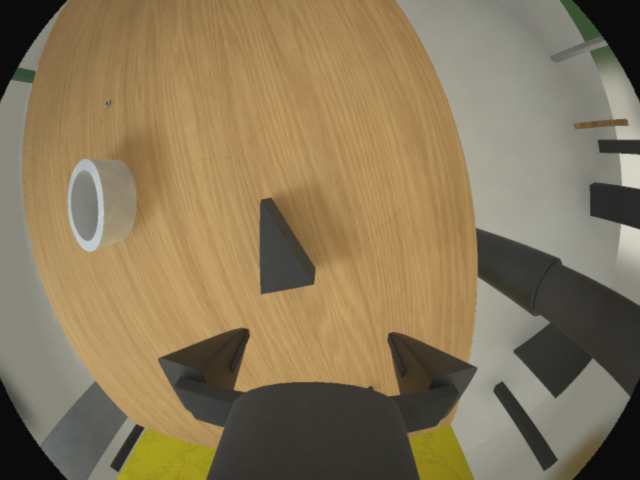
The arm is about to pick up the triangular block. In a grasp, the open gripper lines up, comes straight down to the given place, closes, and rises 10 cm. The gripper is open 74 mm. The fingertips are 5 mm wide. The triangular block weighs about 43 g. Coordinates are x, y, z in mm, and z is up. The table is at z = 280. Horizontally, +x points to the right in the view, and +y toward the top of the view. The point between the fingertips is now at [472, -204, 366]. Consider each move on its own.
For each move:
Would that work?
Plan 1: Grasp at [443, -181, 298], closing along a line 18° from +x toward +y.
Yes
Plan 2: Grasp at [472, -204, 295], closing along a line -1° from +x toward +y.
No
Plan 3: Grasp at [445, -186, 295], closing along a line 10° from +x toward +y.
Yes
